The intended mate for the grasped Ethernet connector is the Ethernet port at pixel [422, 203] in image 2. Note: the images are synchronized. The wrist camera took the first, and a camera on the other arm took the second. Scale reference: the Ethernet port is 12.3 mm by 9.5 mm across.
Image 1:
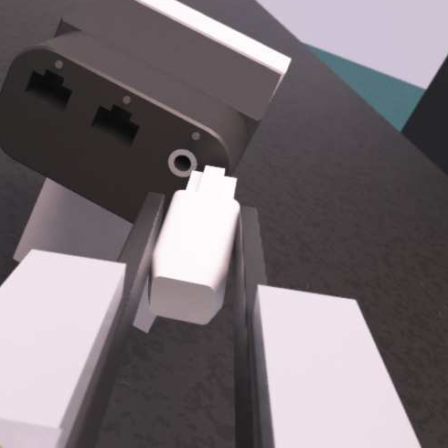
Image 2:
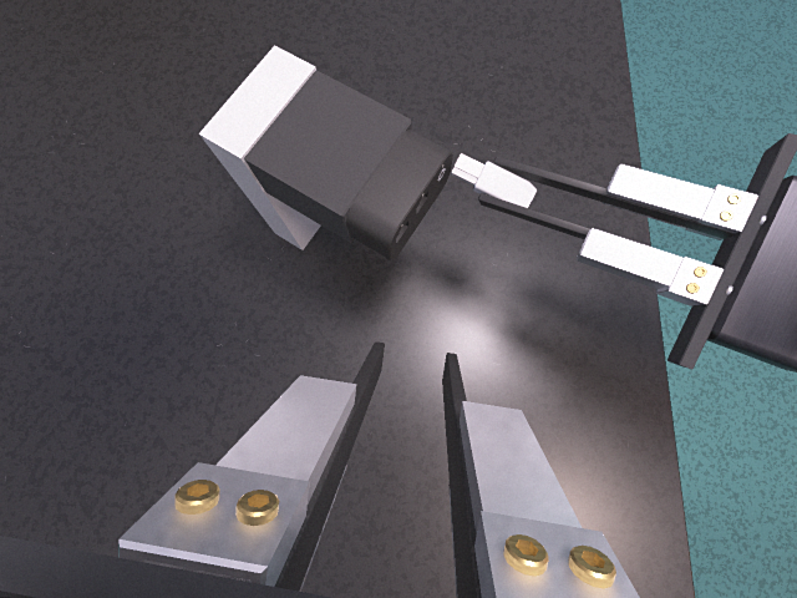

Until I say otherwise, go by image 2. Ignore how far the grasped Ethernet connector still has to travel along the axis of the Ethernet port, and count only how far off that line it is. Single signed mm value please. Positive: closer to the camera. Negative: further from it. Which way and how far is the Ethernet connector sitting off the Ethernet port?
-14.5
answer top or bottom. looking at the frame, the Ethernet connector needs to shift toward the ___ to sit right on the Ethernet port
bottom
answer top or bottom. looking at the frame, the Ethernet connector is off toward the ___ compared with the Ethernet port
top
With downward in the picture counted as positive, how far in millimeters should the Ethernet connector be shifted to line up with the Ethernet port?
+27.1 mm
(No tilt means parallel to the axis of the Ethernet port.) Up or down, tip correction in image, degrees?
Up 2°
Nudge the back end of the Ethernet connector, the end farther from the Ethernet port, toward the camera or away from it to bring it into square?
Toward the camera
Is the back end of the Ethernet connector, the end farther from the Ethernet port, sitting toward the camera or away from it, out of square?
Away from it
